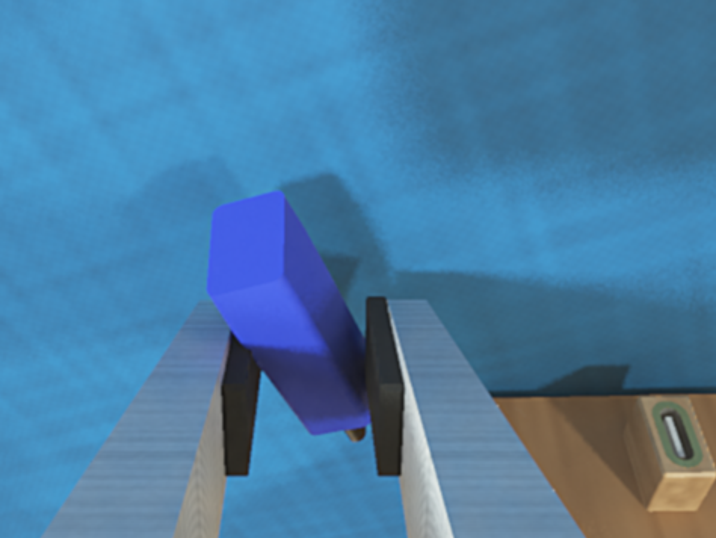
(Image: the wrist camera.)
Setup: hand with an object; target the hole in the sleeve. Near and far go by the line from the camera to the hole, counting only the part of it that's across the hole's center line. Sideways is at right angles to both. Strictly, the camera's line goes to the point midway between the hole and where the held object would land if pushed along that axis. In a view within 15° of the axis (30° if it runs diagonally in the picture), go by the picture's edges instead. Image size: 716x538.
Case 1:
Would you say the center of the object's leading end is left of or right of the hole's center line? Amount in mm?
left, 41 mm
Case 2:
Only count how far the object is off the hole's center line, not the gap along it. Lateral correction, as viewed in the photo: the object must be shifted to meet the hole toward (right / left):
Right
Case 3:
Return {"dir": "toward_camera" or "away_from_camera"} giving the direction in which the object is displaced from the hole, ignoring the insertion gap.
{"dir": "toward_camera"}
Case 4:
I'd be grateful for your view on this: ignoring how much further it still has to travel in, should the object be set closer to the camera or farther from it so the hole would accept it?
farther
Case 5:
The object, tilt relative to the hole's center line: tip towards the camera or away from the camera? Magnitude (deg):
away, 12 degrees
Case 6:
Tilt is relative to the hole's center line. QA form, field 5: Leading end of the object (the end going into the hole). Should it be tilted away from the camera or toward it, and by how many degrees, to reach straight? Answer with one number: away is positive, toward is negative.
-12°
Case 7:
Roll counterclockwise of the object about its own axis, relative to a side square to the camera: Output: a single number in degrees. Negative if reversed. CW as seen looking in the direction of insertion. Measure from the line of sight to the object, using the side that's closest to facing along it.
-25
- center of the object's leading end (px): (356, 414)
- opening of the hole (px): (676, 433)
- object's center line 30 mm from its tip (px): (271, 281)
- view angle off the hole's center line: 39 degrees
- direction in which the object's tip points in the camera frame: [0.34, 0.59, 0.74]
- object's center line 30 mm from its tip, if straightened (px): (357, 251)
